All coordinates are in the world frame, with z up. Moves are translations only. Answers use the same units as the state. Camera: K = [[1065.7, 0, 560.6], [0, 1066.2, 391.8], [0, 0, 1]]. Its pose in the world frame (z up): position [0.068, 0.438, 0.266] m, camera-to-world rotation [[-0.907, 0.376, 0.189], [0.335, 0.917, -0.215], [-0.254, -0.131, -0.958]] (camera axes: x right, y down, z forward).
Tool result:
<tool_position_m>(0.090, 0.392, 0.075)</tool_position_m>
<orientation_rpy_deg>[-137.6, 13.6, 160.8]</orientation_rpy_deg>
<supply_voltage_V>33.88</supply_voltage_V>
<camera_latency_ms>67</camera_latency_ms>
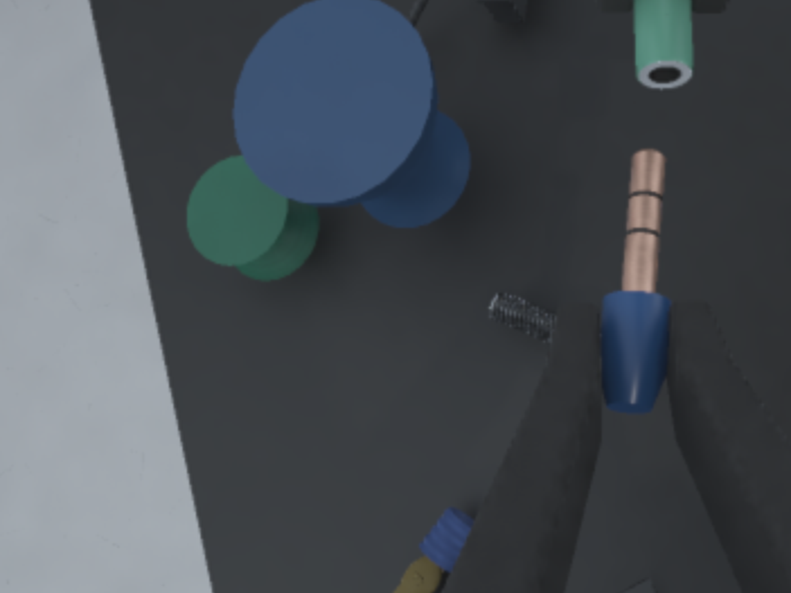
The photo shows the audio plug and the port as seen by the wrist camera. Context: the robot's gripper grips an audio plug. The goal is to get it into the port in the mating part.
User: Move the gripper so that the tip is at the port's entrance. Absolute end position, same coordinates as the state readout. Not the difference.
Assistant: (0.081, 0.377, 0.072)
